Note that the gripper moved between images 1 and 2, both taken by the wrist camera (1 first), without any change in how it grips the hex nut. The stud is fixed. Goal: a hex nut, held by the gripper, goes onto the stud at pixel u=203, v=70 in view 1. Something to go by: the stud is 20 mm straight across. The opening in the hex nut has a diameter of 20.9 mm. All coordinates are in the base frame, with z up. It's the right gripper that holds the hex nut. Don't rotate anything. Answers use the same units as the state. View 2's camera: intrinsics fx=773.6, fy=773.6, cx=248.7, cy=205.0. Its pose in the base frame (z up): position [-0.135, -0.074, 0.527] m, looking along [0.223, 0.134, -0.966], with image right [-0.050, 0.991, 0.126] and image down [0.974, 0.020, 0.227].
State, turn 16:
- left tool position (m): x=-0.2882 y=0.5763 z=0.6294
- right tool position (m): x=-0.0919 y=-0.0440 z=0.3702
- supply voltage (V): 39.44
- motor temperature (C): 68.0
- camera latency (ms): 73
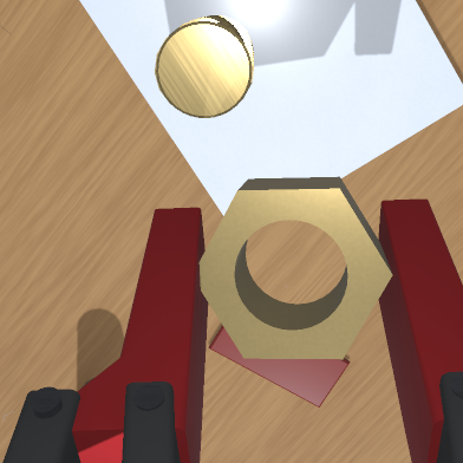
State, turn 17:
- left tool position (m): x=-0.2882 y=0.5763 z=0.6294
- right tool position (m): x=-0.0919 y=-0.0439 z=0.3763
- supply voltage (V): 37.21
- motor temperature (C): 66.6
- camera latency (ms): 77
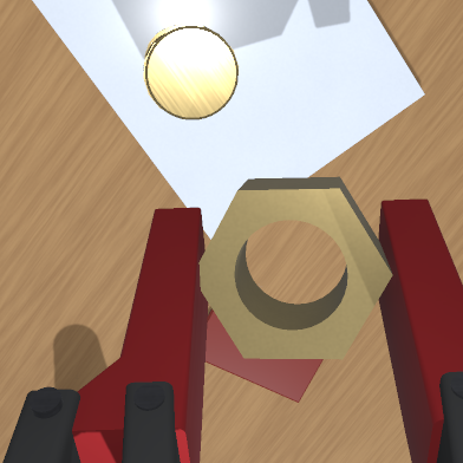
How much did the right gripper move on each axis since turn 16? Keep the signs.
x=0.0000 y=0.0001 z=0.0061
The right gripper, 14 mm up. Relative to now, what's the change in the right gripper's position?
x=0.0000 y=0.0000 z=0.0140
